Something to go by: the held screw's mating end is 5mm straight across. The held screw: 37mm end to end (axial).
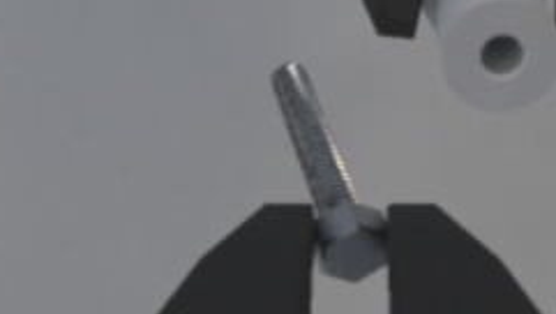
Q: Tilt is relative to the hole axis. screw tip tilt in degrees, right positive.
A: -13
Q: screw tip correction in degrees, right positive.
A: 13
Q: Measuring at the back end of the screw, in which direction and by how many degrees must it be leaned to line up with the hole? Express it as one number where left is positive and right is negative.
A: +13°
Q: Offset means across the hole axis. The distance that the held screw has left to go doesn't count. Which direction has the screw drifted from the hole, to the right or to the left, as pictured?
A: It has drifted to the left.
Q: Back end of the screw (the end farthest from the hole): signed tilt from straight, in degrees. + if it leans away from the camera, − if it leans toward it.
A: 10°
